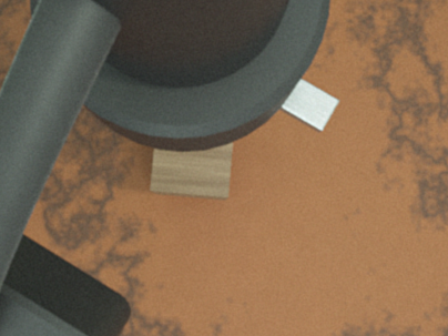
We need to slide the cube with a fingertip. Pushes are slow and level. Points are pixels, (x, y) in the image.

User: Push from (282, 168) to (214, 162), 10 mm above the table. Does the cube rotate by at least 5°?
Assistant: No
